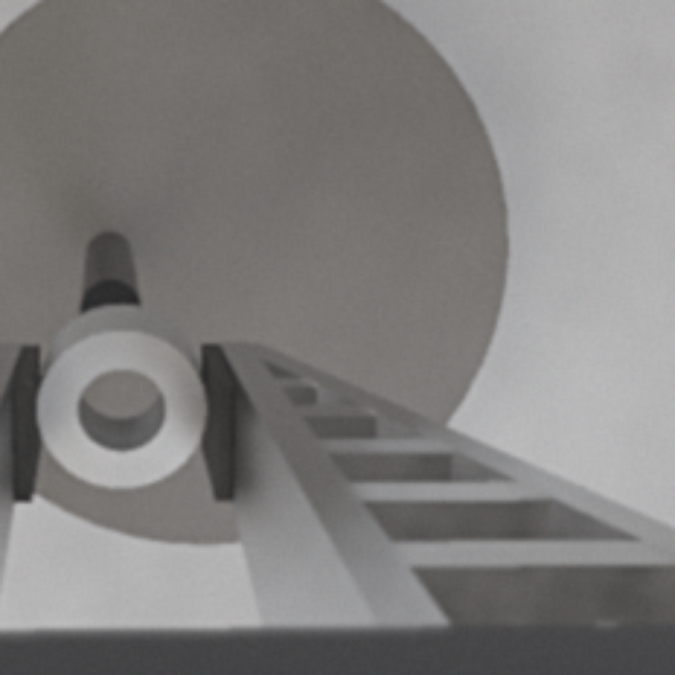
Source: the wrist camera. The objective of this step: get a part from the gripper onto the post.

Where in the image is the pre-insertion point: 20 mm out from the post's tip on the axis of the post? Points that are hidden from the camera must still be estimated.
(112, 343)
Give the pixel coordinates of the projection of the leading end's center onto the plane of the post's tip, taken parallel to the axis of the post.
(120, 367)
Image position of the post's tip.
(110, 309)
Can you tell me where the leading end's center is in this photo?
(120, 379)
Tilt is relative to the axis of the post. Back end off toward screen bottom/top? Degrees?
Toward screen bottom, 7.3°
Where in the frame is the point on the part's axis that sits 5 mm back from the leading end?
(121, 395)
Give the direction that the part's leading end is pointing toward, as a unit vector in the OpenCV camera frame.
[0.00, -0.29, 0.96]
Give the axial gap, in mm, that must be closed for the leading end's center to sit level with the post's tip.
Unclear from nearly end-on: about 4 to 21 mm. A look from the side would help.
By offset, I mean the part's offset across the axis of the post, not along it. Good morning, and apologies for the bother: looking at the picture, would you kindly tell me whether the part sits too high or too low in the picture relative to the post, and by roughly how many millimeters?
Too low, by 7.2 mm
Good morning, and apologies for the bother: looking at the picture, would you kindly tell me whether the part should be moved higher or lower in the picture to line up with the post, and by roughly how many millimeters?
Higher, by 7.2 mm
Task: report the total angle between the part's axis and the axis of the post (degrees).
7.3
